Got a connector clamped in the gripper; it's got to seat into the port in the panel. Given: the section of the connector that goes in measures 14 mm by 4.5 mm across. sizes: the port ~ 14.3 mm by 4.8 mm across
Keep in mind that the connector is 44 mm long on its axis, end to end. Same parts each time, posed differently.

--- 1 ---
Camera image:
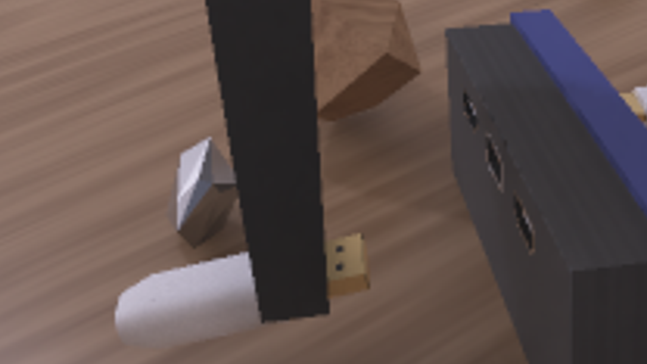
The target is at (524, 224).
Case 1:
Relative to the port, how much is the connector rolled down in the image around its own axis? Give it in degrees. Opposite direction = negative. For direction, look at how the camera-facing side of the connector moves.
0

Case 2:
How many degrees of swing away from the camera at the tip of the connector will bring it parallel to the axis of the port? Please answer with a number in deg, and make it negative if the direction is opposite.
8

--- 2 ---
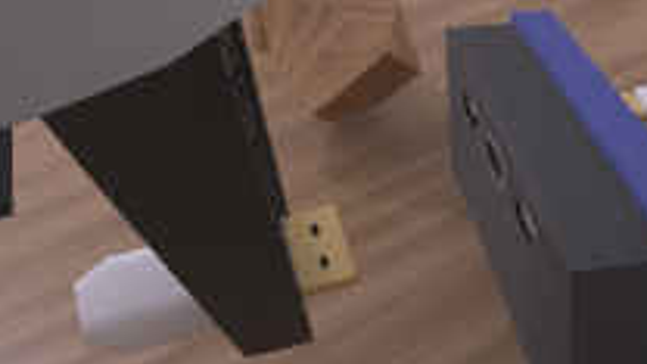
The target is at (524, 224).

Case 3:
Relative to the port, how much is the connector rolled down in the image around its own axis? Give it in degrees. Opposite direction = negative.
29

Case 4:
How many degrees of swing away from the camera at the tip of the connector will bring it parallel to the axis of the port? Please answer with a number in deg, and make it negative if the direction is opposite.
-2

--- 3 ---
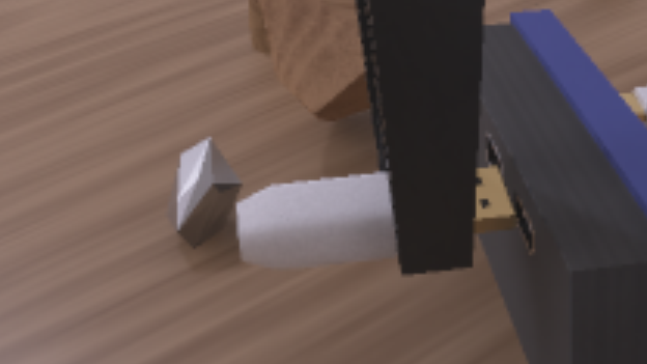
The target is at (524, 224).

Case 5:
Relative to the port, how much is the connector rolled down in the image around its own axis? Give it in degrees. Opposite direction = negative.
9

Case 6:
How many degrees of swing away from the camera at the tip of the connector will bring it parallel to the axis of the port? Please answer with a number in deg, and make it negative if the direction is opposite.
0

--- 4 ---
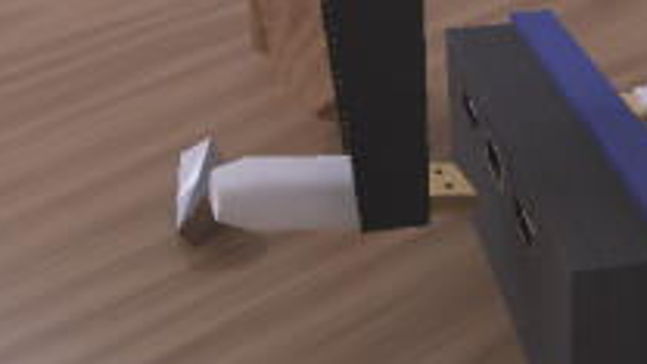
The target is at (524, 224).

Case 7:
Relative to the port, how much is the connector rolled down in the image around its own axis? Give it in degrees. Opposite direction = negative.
-1

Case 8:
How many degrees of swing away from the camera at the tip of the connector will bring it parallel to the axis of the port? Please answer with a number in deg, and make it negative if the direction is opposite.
-12

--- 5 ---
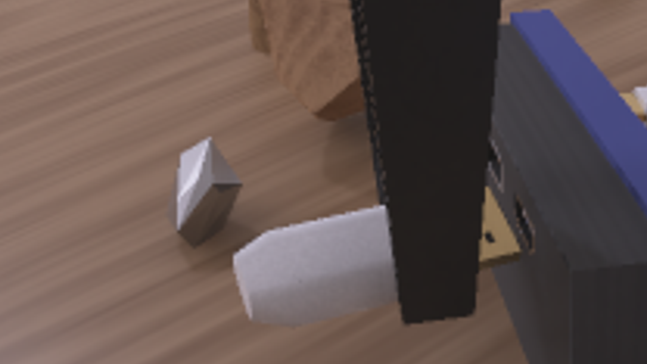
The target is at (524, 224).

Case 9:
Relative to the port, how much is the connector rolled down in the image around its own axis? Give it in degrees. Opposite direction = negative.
24

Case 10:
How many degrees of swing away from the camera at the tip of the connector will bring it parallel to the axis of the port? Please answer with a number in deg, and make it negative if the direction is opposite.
-11

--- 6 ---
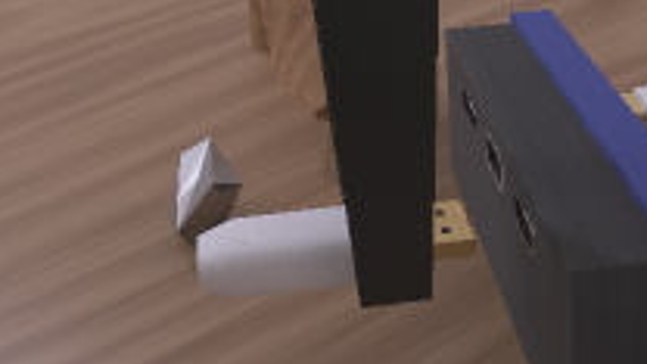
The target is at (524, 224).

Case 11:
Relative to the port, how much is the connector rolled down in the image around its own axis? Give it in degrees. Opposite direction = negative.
0

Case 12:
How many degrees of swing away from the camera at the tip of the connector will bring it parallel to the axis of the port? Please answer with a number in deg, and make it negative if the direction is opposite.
0

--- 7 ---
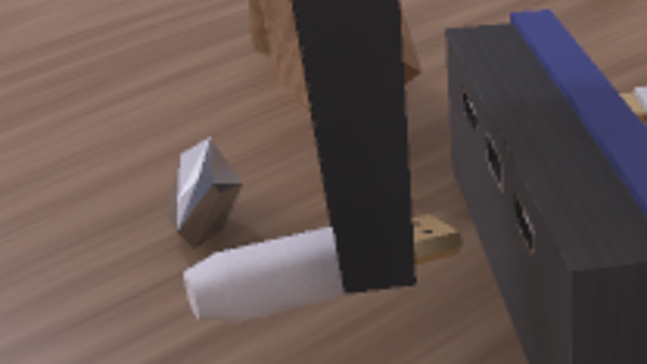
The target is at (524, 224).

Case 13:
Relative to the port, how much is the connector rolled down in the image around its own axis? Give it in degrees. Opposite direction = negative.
-13

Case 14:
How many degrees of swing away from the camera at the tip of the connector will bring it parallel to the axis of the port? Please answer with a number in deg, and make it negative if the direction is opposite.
-12

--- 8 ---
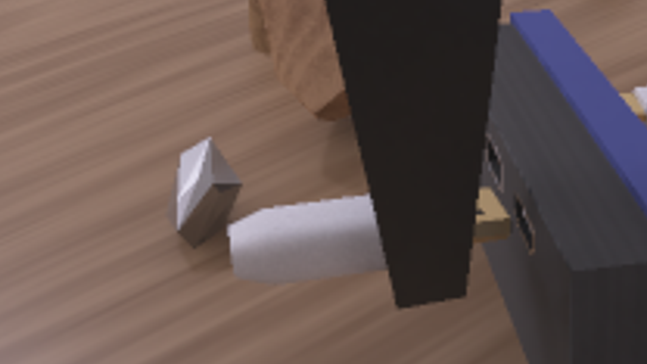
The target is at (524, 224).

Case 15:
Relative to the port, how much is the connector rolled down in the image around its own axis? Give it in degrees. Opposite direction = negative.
-6

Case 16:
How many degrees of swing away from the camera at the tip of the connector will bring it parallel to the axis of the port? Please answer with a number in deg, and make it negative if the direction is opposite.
-2
